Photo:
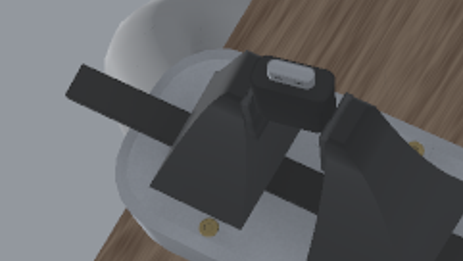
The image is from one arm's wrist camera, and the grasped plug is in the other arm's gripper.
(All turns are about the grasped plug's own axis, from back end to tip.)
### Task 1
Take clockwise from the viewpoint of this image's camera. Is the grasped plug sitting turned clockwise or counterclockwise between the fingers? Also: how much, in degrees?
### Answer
9° counterclockwise
